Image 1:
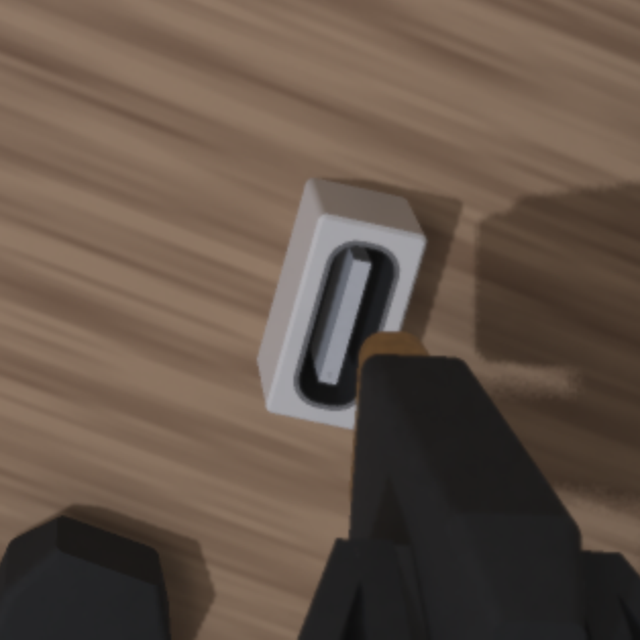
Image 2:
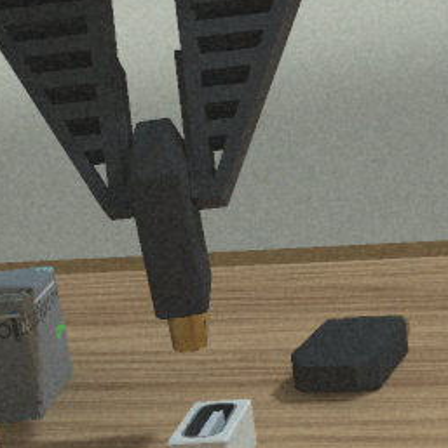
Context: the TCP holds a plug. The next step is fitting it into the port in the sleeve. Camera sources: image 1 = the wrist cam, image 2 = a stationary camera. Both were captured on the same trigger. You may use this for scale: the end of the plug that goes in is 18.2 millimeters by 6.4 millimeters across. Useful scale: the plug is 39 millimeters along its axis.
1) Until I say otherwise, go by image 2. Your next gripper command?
Swing the plug's tail end 2° to the right and 7° away from the viewer, pivoting on its tip. Twist it 10° clockwise, as seen from its tail end. Shift the plug 1 mm to the right. Then push it straight in.
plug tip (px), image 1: (387, 424)
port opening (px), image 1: (346, 326)
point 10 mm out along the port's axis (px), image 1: (363, 379)
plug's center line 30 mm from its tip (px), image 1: (487, 624)
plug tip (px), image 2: (192, 333)
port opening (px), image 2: (209, 419)
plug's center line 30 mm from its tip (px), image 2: (161, 180)
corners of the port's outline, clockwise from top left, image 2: (203, 405), (236, 402), (217, 435), (180, 437)
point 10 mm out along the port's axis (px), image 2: (202, 370)
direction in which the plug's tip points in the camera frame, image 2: [0.13, 0.88, 0.46]
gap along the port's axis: 18 mm
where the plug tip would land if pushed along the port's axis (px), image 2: (205, 420)
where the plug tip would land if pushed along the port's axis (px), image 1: (353, 325)
